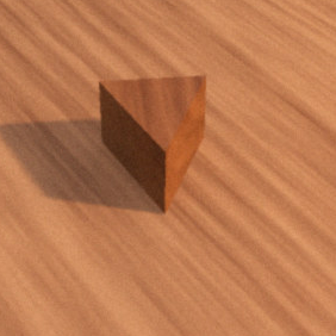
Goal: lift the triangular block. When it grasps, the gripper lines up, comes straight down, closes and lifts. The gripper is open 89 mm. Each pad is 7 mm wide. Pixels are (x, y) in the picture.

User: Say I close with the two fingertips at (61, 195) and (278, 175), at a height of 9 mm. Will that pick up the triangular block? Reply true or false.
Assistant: true
